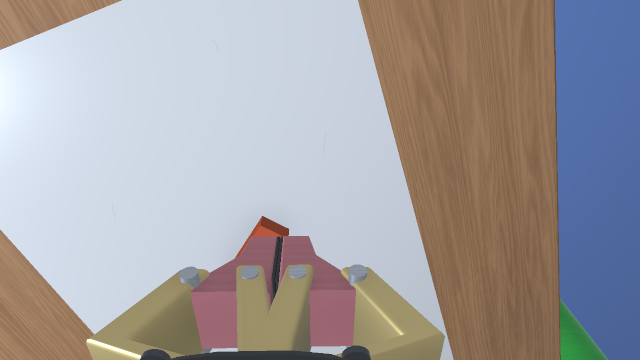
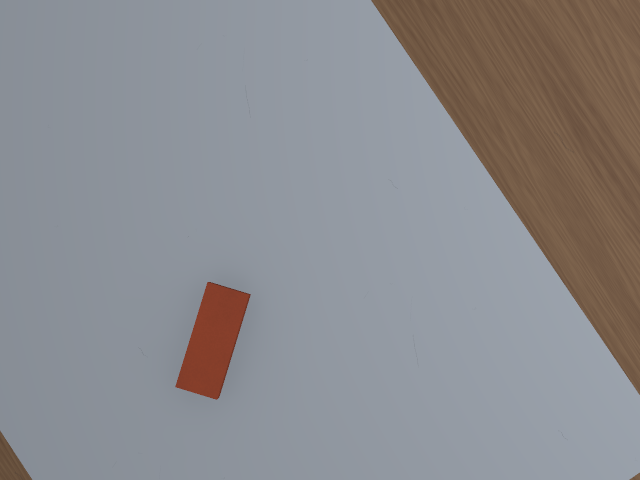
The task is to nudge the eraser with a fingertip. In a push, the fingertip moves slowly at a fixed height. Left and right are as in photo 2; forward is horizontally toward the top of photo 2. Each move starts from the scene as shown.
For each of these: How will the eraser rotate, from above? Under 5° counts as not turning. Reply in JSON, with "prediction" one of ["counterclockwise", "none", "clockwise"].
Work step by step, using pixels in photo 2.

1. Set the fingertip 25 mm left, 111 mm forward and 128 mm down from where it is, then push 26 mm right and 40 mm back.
Center of mass: (213, 340)
Path: (155, 321) to (206, 402)
Looking along the push, its line passes 20 mm right of the center of mass.
Pushing on the right turns it counterclockwise.
Answer: {"prediction": "counterclockwise"}

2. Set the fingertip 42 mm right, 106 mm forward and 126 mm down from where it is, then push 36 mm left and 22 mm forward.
Center of mass: (213, 340)
Path: (287, 331) to (214, 289)
Looking along the push, its line passes 22 mm right of the center of mass.
Pushing on the right turns it counterclockwise.
Answer: {"prediction": "counterclockwise"}
